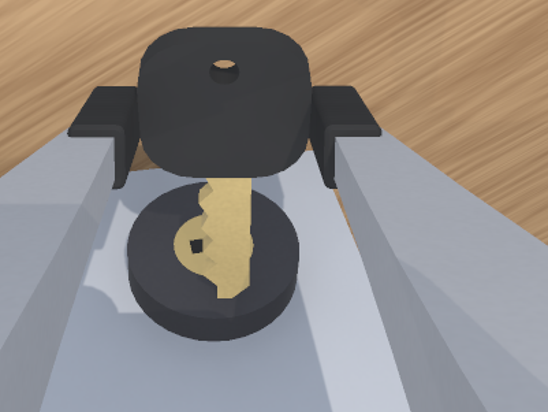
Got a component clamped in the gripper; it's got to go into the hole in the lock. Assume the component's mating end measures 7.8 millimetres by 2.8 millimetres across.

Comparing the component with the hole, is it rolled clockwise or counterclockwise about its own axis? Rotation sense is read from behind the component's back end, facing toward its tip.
Clockwise
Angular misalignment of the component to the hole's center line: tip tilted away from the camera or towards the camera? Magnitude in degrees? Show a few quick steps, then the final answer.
If it were straight, the component would be seen about 38° from end-on
It's seen about 39° from end-on
Its back end leans 39 - 38 = 1° away from the camera, so its tip points towards the camera
=> Towards, 1°
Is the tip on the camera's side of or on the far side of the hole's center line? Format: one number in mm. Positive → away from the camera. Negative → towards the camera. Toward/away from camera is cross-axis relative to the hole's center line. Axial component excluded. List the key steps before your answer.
Tip at (224, 291), hole at (213, 244)
Gap along the axis ≈ 0.2 mm
Pushed straight in, it lands at (224, 292)
Its miss has a component of 47.5 px towards the camera
Scale that way ≈ 4.83 px/mm
Offset = 47.5 / 4.83 = 9.8 mm
=> -9.8
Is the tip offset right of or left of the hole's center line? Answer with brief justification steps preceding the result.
Tip at (224, 291), hole at (213, 244)
Gap along the axis ≈ 0.2 mm
Pushed straight in, it lands at (224, 292)
Its miss has a component of 13.0 px right
Scale that way ≈ 5.94 px/mm
Offset = 13.0 / 5.94 = 2.2 mm
=> Right
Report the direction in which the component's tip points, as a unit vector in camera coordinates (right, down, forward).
[0.00, 0.85, 0.53]
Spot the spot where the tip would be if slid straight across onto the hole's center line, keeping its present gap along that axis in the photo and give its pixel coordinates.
(213, 243)
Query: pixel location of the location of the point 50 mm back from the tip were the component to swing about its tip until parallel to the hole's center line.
(236, 41)
